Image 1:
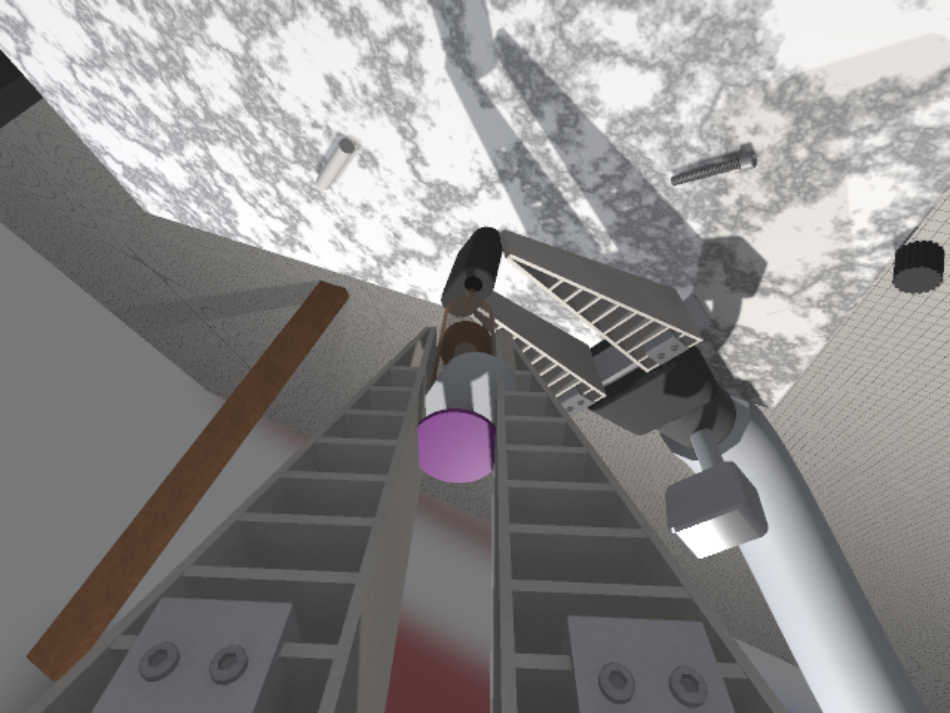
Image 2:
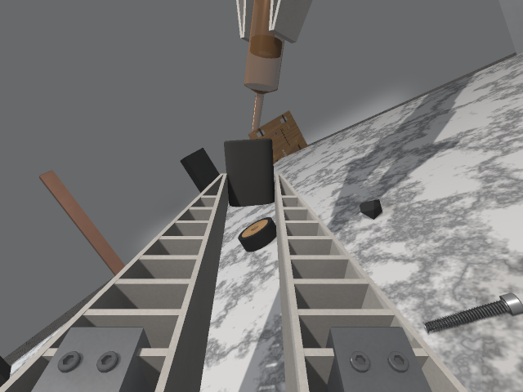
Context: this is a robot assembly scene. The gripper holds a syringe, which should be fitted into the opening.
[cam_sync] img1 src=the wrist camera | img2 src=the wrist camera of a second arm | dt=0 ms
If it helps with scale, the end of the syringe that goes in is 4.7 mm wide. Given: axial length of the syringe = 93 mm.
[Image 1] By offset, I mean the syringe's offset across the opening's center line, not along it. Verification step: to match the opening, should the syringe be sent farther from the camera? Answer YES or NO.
NO
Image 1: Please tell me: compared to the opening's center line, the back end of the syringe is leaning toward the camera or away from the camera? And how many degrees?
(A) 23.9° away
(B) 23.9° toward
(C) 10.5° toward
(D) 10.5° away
C
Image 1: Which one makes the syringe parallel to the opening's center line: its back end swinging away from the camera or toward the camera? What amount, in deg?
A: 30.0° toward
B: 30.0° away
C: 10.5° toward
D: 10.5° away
D
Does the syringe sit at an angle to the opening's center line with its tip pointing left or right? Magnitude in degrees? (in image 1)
4.5° left
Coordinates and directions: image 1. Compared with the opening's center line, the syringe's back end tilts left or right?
Right
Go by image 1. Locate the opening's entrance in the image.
(473, 284)
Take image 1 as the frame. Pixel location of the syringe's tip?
(471, 293)
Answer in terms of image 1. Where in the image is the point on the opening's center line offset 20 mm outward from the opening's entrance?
(464, 312)
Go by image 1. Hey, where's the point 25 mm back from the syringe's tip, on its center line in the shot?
(468, 321)
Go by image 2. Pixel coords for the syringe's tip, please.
(255, 131)
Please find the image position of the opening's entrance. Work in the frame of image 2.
(257, 139)
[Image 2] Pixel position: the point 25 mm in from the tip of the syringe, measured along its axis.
(261, 84)
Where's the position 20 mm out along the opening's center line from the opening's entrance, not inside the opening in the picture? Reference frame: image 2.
(255, 101)
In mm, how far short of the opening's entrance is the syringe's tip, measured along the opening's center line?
4.2 mm
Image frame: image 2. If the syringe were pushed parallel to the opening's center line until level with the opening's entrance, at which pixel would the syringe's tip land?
(255, 139)
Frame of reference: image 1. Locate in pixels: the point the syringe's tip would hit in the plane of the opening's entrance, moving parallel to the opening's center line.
(473, 287)
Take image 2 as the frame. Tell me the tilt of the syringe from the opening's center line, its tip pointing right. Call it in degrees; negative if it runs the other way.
-11.4
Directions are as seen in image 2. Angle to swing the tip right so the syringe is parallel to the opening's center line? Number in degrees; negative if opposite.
11.4
